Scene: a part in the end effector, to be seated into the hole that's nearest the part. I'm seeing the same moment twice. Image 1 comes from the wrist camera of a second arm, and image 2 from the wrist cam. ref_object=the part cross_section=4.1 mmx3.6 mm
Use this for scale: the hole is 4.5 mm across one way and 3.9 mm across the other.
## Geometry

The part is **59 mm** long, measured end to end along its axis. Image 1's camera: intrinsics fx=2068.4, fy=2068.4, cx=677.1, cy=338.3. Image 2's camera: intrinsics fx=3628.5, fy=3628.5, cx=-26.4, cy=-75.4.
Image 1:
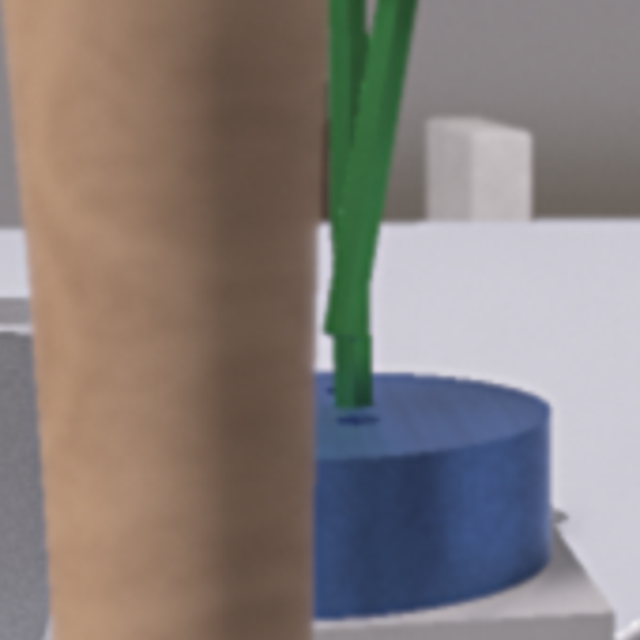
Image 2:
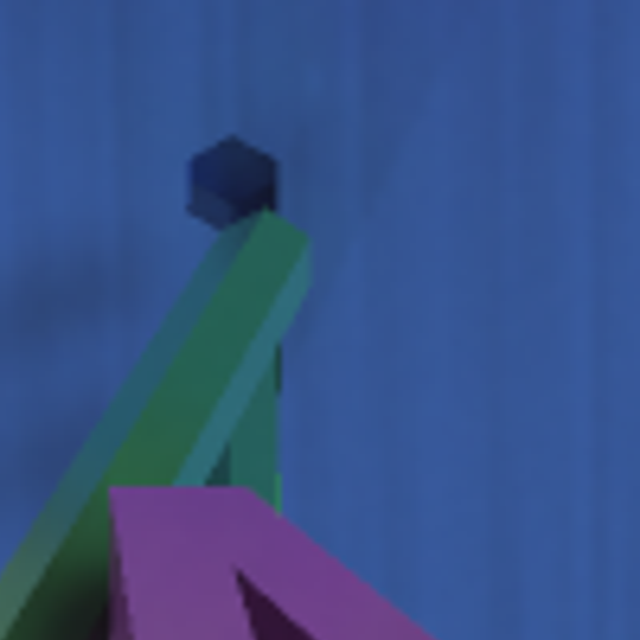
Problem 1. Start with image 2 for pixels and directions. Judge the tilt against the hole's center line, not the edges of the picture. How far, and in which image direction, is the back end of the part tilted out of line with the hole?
10.0° to the left

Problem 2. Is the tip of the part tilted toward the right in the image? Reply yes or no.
yes

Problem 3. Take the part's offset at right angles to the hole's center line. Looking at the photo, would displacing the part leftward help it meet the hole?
Yes

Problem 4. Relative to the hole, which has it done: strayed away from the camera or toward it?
away
